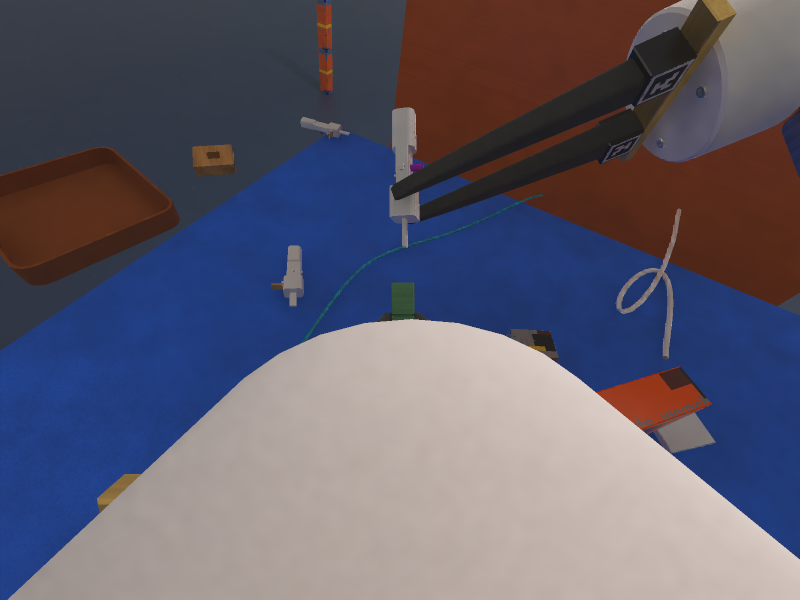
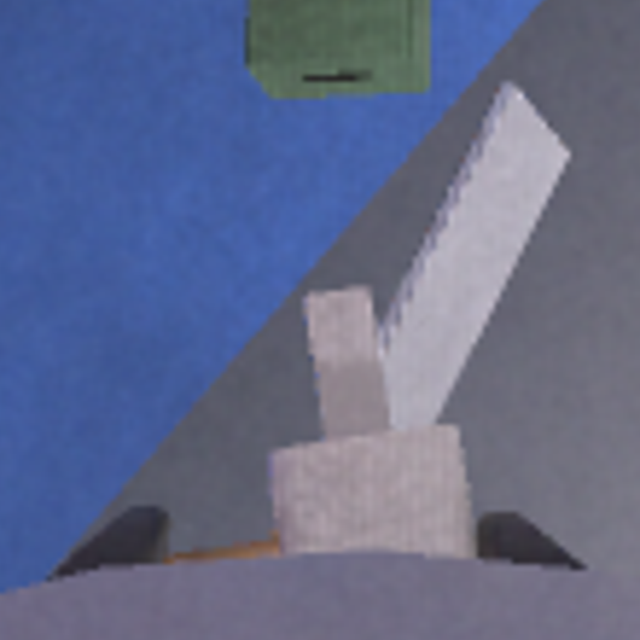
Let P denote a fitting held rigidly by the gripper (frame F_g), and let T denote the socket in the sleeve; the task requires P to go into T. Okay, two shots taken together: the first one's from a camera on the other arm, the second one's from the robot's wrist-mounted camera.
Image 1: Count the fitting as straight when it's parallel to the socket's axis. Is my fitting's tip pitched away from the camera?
Yes.
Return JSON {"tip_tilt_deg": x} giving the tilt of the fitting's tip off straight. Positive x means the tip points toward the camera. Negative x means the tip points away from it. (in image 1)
{"tip_tilt_deg": -10}
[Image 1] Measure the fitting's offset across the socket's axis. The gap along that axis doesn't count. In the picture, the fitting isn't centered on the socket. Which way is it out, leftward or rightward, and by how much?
Rightward, 1.1 mm
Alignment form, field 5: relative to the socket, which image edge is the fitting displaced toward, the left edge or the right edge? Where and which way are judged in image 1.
Right edge
